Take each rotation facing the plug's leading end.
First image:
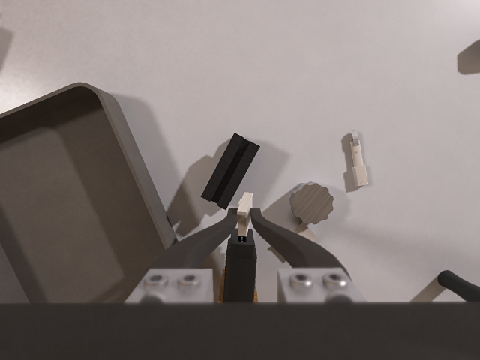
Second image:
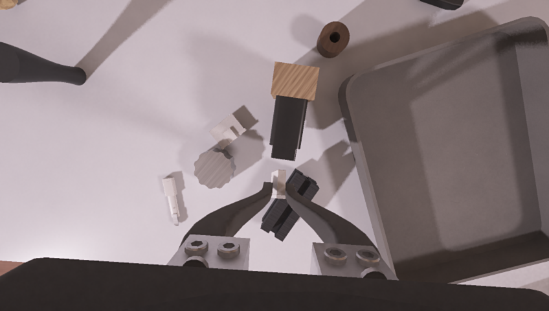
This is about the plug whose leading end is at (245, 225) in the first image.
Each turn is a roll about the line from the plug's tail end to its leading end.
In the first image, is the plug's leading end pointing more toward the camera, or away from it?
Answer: away
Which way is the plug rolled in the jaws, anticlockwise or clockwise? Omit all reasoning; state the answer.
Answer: anticlockwise
